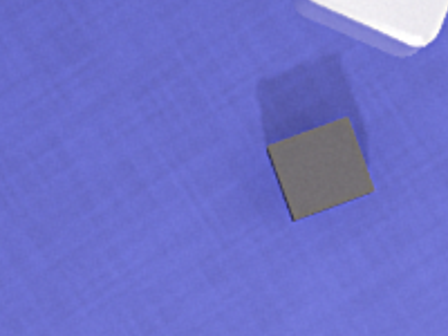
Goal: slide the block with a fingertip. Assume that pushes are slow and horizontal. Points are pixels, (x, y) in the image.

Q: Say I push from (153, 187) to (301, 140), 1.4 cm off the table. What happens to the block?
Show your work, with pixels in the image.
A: In the image, it goes mostly right.
The center of mass is at (319, 170).
The push's line passes above the center of mass.
Pushing right, above the center of mass, turns it clockwise.
Answer: It slides, and turns clockwise by about 45° (seen from above).
